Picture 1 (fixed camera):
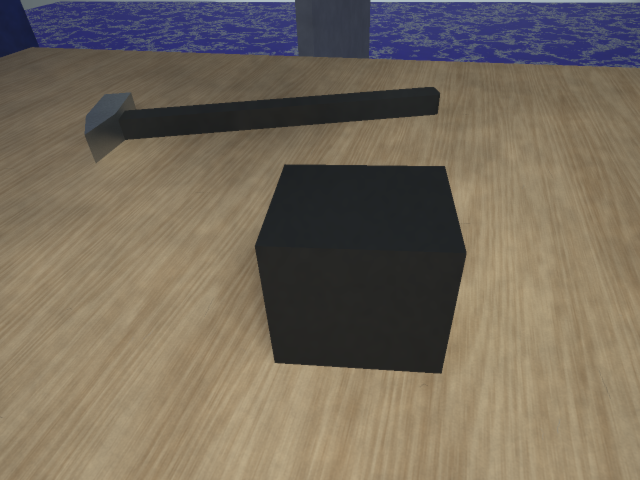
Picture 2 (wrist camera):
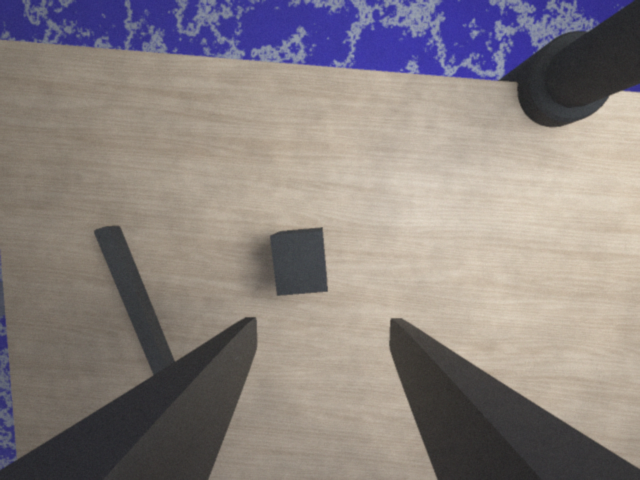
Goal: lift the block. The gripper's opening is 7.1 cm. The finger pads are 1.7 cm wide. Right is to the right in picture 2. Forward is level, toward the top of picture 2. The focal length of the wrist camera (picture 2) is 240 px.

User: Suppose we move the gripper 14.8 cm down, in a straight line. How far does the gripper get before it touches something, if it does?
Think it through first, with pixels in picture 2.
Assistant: Path of the gripper's tip: [323, 332] to [323, 267]
Height above the table: 17.2 cm to 2.4 cm
After 11.5 cm, a finger hits the block at [283, 281].
Answer: About 11.5 cm

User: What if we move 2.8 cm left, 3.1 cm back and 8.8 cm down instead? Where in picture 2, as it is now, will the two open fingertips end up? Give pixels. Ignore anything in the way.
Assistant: [254, 316] and [331, 316]

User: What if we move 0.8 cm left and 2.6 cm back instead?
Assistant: [244, 377] and [373, 378]

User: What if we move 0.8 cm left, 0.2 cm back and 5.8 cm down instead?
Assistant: [266, 296] and [358, 297]

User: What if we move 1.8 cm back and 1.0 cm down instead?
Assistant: [262, 352] and [383, 353]
